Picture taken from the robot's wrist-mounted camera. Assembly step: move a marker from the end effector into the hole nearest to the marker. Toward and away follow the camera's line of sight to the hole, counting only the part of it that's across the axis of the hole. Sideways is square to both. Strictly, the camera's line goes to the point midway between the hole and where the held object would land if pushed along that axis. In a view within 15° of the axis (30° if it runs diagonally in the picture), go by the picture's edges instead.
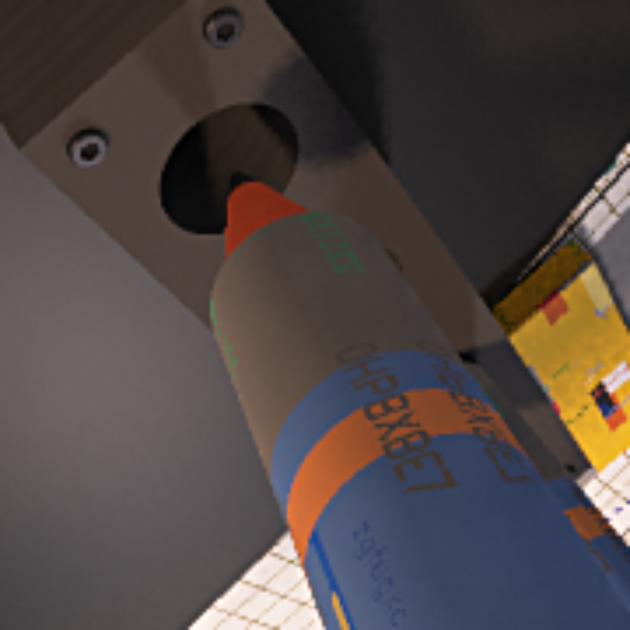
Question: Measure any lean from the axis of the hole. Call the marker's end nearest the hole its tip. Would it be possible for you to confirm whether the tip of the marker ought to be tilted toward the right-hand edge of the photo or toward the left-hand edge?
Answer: It ought to be tilted toward the left-hand edge.

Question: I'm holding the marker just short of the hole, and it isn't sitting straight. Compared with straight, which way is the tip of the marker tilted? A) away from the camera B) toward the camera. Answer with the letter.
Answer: A

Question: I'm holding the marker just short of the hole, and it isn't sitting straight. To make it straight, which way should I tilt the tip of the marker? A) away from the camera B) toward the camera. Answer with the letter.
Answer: B
